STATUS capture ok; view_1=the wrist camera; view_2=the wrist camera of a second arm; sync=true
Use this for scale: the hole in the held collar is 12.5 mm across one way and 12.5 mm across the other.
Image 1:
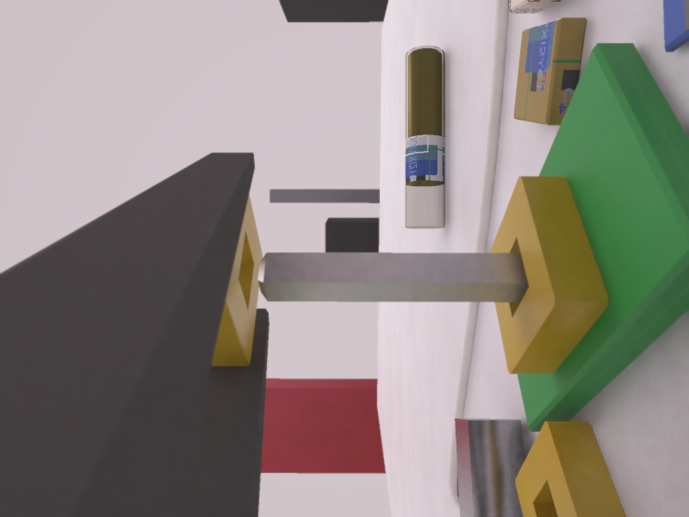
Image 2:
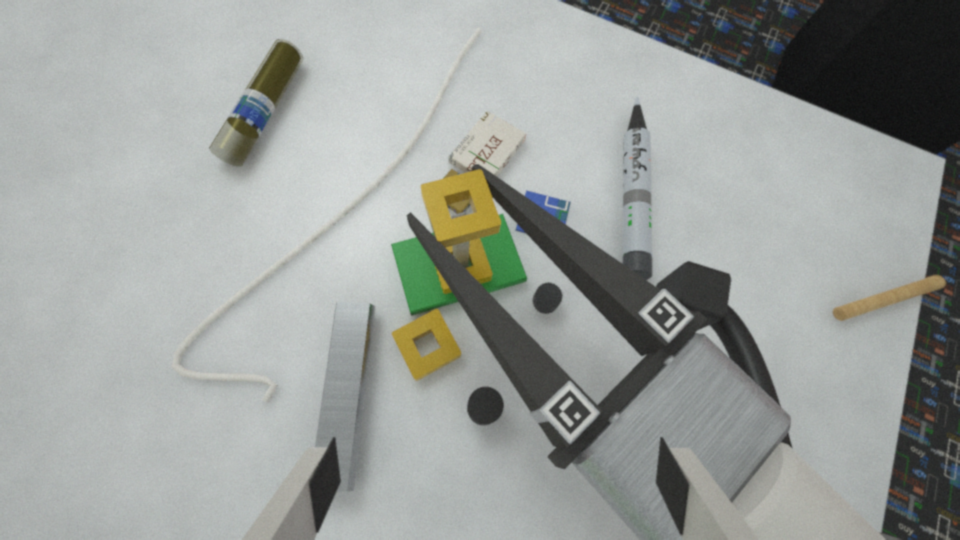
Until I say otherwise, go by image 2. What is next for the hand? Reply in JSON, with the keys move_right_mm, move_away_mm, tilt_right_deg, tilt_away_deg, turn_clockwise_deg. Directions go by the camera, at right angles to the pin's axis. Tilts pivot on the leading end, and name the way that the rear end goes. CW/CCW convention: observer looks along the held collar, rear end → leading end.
{"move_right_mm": 0.4, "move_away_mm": -1.5, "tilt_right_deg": 0, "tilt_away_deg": 0, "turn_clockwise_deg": 0}
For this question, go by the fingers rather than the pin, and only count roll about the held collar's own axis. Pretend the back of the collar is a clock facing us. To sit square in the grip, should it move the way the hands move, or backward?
It should move backward, 24°.
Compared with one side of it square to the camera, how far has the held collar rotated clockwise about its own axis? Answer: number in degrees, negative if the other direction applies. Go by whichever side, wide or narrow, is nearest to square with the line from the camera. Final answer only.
-18
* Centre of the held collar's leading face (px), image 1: (246, 270)
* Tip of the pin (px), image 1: (260, 277)
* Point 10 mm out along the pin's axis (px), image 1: (213, 277)
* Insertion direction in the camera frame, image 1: [1.00, 0.00, -0.01]
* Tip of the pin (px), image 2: (461, 219)
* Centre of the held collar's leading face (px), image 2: (460, 213)
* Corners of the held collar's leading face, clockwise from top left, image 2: (420, 194), (480, 179), (500, 232), (438, 249)
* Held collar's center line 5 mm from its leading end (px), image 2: (460, 208)
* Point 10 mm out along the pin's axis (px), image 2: (461, 209)
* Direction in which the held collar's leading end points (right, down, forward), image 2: [-0.05, 0.34, 0.94]
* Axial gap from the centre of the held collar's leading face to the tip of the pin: 3.1 mm
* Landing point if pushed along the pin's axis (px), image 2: (460, 216)
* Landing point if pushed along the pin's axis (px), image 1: (261, 270)
